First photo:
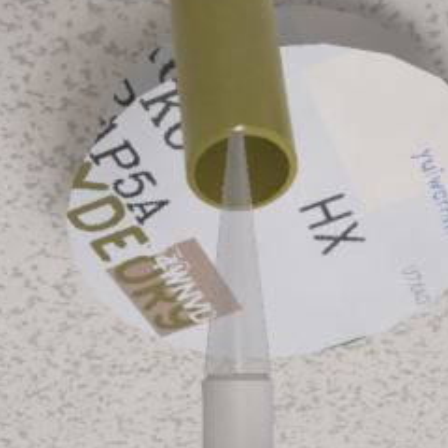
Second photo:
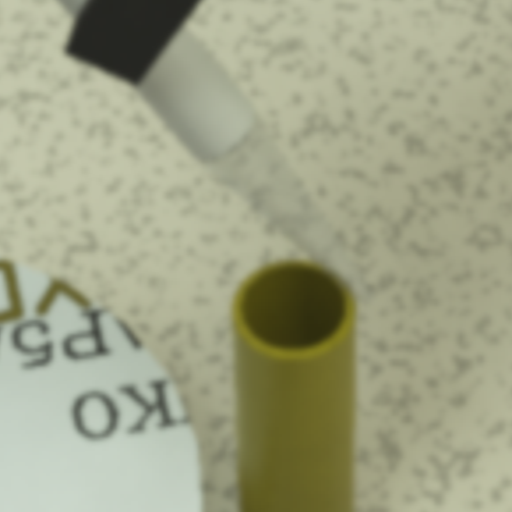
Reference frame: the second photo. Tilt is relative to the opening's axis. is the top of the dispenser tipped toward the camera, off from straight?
no

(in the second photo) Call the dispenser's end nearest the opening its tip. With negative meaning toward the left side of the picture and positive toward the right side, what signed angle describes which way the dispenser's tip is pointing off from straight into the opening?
+34°

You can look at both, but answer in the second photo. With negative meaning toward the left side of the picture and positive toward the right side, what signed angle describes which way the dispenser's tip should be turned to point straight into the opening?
-34°

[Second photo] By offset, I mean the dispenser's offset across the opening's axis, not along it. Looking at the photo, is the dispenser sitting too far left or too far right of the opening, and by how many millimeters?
Too far right, 10.8 mm

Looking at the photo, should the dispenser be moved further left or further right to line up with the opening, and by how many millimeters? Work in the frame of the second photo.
Further left, 10.8 mm

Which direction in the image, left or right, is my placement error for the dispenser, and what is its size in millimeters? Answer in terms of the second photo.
Right, 10.8 mm

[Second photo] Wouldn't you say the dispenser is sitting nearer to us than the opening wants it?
Yes
